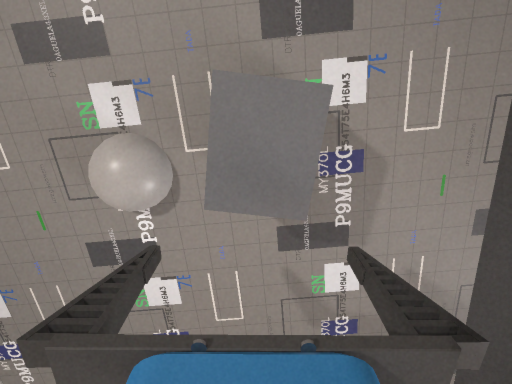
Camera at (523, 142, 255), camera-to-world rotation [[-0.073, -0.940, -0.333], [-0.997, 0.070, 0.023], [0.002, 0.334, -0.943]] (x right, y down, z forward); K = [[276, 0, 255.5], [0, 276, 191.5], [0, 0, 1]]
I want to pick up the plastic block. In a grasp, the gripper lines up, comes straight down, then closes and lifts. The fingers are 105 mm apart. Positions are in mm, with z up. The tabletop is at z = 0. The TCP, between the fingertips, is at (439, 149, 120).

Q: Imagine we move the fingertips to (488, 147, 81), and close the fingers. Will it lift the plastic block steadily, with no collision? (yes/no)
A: yes
